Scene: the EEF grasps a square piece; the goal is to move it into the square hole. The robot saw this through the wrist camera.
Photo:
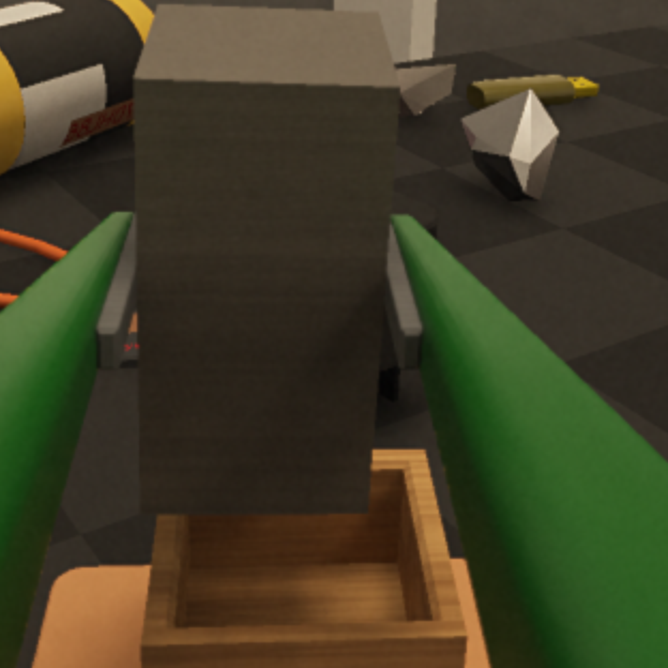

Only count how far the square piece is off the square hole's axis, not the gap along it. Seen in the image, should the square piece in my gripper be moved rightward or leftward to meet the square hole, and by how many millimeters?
Rightward, 6.3 mm

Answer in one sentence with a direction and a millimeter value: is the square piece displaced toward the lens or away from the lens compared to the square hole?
It is displaced 3.1 mm away from the lens.

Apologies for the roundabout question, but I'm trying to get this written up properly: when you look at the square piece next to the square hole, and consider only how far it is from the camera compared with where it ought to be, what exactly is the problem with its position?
It's too far from the camera

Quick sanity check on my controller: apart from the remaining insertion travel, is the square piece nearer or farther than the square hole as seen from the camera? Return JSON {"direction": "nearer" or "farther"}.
{"direction": "farther"}

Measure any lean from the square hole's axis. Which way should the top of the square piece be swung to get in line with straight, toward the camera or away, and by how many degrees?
Away from the camera, 3°

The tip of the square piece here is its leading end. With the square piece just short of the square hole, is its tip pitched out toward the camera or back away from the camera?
Back away from the camera

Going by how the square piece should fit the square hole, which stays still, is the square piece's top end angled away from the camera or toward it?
The top end is angled 3 degrees toward the camera.
